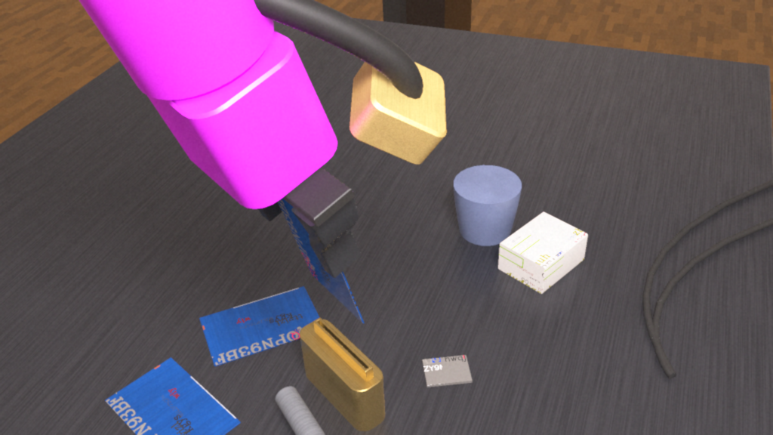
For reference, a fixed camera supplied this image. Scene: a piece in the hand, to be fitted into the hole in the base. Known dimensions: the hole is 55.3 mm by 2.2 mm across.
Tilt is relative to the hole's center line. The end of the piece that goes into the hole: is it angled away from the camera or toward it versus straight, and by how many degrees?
Away from the camera, 11°

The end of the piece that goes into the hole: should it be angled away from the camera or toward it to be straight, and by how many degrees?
Toward the camera, 11°

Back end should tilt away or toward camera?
away

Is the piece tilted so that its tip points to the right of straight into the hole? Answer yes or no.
yes
